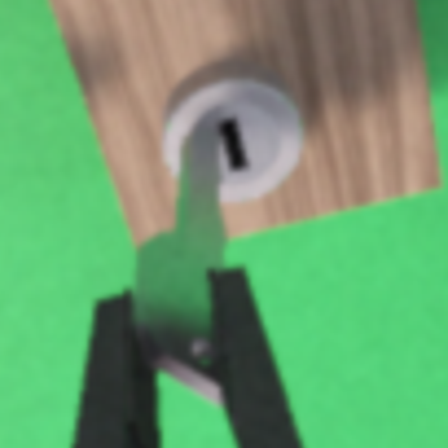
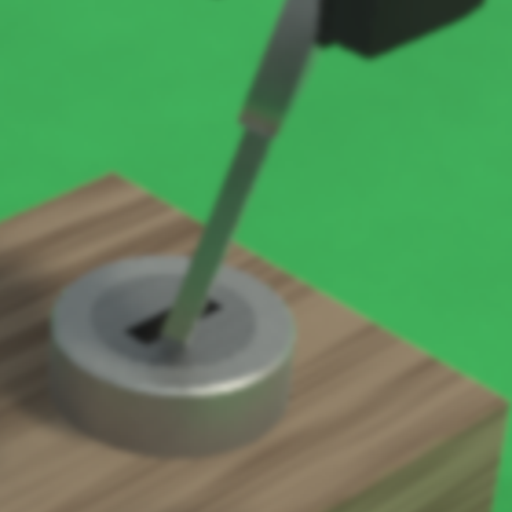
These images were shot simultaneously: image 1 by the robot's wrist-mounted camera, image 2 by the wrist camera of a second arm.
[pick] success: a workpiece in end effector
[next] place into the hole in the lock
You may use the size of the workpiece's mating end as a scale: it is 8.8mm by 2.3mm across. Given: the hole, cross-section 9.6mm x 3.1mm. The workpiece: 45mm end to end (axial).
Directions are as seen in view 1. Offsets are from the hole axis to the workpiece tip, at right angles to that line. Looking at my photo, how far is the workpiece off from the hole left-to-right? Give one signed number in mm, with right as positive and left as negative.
-3.6 mm
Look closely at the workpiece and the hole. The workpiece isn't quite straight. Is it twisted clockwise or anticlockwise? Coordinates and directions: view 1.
anticlockwise
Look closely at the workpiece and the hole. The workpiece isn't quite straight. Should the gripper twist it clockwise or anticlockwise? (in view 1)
clockwise
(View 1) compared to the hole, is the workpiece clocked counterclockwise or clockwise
counterclockwise
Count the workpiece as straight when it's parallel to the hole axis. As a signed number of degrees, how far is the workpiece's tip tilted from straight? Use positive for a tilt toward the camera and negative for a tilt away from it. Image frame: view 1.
+14°
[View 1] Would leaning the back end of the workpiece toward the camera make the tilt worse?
No
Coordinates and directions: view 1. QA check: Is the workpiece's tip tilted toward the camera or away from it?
The tip is tilted 14° toward the camera.
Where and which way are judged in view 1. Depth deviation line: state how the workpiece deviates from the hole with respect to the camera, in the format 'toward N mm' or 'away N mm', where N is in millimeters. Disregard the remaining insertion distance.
toward 2.7 mm
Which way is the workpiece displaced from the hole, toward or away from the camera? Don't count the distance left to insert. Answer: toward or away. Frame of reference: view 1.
toward
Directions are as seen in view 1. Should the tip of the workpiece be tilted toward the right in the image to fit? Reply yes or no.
no
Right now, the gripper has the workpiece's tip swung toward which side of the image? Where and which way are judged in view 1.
Right
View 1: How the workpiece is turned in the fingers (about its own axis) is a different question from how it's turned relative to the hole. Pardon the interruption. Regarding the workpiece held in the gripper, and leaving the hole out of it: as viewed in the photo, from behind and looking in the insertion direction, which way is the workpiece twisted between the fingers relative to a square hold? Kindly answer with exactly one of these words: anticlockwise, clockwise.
anticlockwise
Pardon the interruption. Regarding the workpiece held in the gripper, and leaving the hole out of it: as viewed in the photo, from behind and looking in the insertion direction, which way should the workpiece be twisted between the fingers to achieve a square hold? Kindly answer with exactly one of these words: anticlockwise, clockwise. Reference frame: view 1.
clockwise
